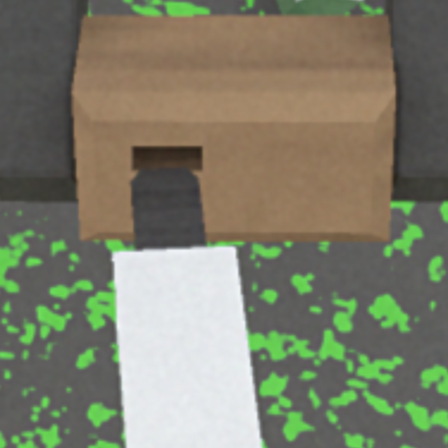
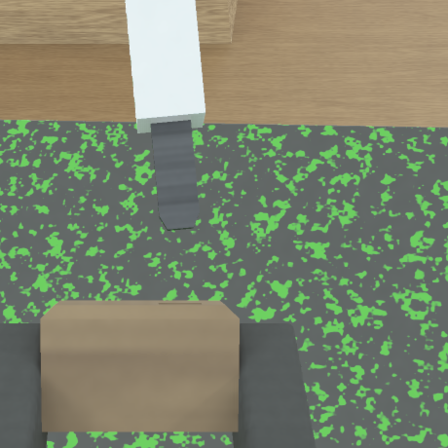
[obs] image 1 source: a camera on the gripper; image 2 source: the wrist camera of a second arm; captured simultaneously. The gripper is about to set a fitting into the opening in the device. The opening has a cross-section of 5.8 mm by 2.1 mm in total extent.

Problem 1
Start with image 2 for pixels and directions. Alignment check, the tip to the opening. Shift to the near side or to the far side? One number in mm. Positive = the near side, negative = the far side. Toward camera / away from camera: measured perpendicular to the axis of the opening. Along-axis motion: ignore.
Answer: -3.6
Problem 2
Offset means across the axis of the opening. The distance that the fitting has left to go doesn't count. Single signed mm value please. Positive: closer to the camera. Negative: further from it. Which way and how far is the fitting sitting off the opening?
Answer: 3.6
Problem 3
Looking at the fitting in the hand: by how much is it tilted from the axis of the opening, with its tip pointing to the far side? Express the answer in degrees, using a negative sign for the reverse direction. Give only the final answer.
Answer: -9
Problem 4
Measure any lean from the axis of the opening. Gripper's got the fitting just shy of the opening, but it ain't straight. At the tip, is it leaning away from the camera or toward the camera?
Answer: Toward
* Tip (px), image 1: (163, 173)
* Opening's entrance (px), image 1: (166, 158)
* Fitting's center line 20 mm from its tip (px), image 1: (181, 343)
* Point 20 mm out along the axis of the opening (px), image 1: (157, 282)
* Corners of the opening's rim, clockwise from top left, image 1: (130, 146), (202, 146), (203, 170), (131, 170)
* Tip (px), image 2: (180, 229)
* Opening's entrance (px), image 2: (180, 303)
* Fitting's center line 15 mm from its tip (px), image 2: (169, 114)
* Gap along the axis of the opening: 9.9 mm
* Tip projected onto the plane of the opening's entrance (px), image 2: (180, 305)
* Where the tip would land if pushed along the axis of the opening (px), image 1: (167, 116)
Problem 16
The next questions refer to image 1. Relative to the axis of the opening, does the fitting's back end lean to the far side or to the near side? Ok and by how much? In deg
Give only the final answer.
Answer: 8° to the far side
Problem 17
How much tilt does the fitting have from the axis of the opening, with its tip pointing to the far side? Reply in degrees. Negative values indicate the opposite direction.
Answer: -8
